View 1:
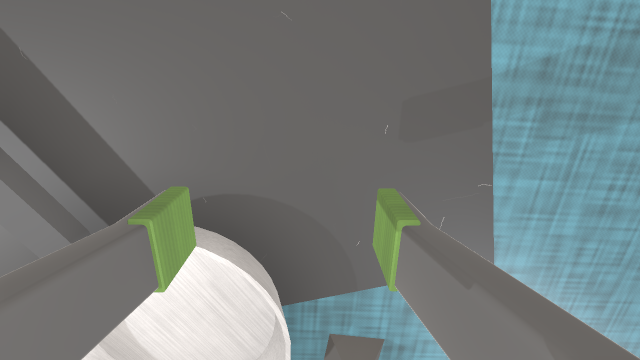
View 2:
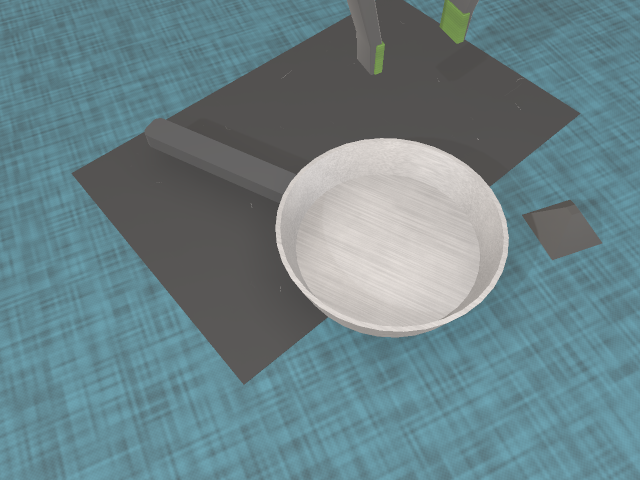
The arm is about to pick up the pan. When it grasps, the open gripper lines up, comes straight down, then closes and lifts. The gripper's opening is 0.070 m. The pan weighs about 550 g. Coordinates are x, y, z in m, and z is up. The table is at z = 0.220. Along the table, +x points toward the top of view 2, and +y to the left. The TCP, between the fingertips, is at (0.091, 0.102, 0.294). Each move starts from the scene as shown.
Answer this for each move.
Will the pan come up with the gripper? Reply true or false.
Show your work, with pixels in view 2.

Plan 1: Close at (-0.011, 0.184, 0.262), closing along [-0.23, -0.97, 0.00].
Open fingertips: (265, 165) and (355, 181)
Their height above the table: 0.042 m
Way in: clear.
Between the pads: nothing. They close 0.008 m short of it.
Answer: false

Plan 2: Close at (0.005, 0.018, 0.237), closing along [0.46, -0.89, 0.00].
Open fingertips: (481, 193) and (550, 161)
Their height above the table: 0.017 m
Way in: a finger hits the pan at (470, 171).
Answer: false
